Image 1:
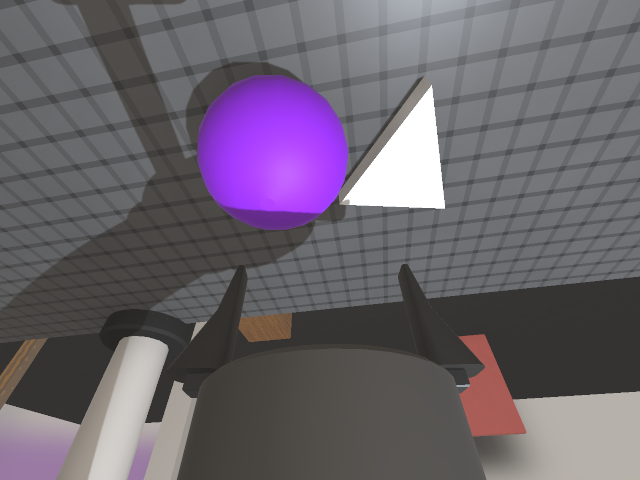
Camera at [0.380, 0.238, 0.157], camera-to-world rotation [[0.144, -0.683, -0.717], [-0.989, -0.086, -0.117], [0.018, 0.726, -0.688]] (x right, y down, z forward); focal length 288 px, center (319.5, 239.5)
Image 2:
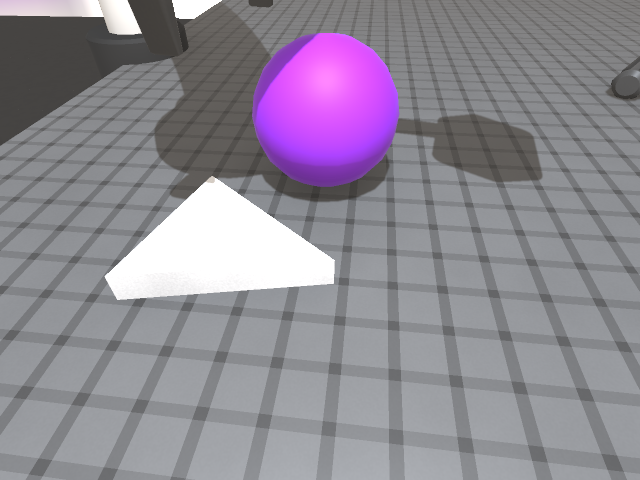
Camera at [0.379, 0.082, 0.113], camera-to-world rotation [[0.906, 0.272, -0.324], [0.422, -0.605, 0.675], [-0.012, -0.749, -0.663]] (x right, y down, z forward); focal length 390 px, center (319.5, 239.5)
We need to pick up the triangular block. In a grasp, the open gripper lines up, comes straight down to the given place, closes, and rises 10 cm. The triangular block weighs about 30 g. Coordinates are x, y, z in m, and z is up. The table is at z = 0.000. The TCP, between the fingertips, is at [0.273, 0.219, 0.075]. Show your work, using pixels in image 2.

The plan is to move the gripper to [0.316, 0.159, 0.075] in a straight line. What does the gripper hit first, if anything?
Path of the gripper's tip: [222, 26] to [219, 98]
Height above the table: 0.075 m to 0.075 m
Nothing is in the way.
Answer: Nothing
